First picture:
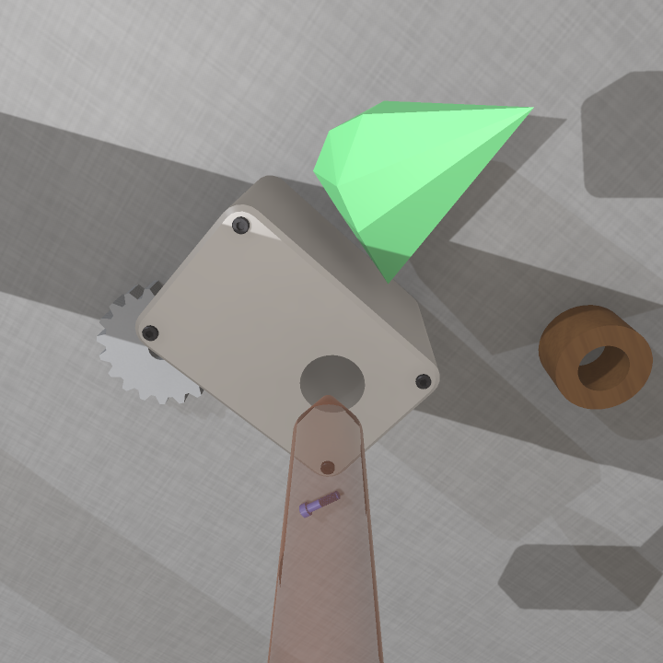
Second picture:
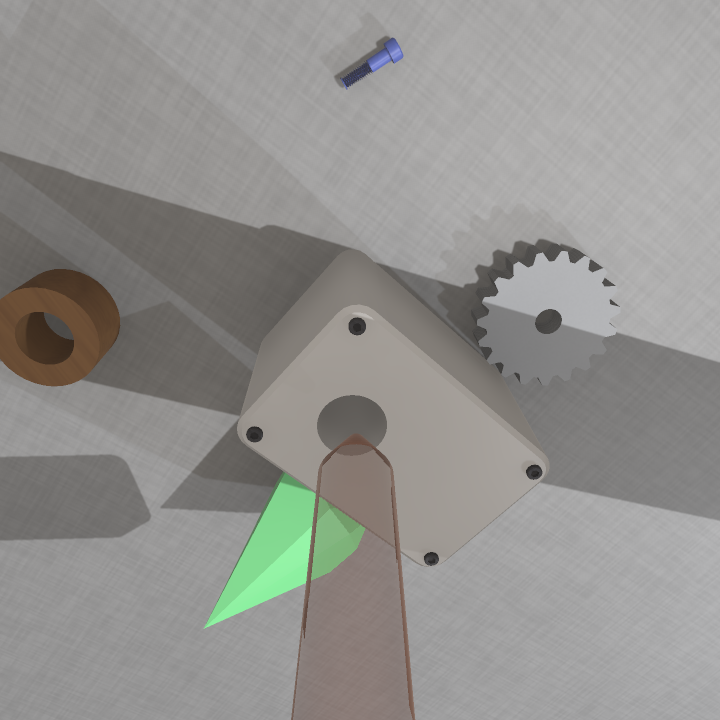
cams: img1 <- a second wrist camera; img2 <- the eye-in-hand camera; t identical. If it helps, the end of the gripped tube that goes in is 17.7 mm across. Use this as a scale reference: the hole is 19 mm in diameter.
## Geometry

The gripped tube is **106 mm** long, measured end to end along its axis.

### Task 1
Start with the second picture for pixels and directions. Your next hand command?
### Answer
Shift the gripped tube 0.9 mm to the left and 0.7 mm further from the camera. Then guide it straight in.
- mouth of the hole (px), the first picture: (332, 384)
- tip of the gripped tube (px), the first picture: (328, 401)
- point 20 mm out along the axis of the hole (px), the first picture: (329, 421)
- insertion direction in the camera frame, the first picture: [0.03, -0.39, 0.92]
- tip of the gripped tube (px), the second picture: (356, 440)
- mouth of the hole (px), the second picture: (352, 426)
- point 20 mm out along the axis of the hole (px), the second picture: (353, 468)
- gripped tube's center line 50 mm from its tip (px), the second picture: (354, 585)
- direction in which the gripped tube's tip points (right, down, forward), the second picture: [0.00, -0.40, 0.91]
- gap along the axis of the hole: 8.7 mm
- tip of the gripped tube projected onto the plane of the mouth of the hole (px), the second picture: (355, 423)
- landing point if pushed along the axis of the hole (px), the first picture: (329, 386)
